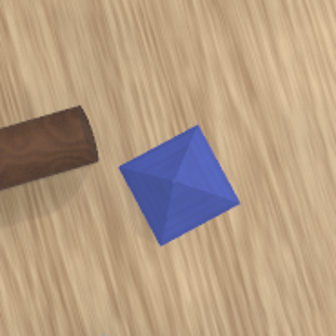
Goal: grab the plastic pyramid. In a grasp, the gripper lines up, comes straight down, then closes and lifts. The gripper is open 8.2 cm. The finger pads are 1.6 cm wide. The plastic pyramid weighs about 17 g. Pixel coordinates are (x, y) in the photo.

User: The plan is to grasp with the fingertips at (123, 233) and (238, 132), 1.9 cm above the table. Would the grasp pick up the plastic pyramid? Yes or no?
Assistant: No
